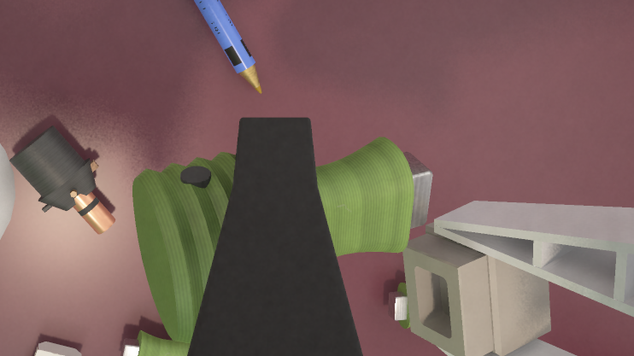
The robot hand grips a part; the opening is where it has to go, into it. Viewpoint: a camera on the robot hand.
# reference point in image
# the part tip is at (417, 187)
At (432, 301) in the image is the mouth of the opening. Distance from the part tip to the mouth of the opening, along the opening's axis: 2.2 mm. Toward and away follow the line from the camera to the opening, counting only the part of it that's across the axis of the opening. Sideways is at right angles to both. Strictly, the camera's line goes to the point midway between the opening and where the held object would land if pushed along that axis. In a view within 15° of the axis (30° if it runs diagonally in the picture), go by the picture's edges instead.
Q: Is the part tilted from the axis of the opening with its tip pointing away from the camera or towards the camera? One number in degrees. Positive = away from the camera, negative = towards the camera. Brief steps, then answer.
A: If it were straight, the part would be seen about 53° from end-on
It's seen about 60° from end-on
Its rear end leans 60 - 53 = 7° away from the camera, so its tip points towards the camera
Answer: -7

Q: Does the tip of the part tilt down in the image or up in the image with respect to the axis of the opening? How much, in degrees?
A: Down, 4 degrees

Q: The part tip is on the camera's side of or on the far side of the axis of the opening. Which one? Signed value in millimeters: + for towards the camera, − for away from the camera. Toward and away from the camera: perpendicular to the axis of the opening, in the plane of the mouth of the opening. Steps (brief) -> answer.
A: Tip at (417, 187), opening at (432, 301)
Gap along the axis ≈ 2.2 mm
Pushed straight in, it lands at (424, 184)
Its miss has a component of 40.0 px towards the camera
Scale that way ≈ 2.6 px/mm
Offset = 40.0 / 2.6 = 15.4 mm
Answer: 15.4

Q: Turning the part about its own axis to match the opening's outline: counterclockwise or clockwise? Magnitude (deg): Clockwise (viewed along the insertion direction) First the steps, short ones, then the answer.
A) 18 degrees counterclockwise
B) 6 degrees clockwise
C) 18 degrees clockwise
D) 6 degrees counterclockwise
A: Across its tip, its midline runs from (414, 212) to (420, 161)
Matched to the opening, that would run from (419, 216) to (414, 158)
So it's rolled about 18° clockwise
Answer: A

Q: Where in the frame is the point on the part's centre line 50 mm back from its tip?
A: (204, 245)

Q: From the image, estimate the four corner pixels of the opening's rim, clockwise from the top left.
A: (413, 264), (446, 278), (452, 340), (419, 323)

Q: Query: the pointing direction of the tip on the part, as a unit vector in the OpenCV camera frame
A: [0.91, -0.20, 0.35]

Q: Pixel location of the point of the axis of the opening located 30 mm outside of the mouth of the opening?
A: (328, 349)

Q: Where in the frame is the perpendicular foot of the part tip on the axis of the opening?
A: (425, 305)

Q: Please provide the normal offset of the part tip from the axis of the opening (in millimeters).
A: 29.4 mm
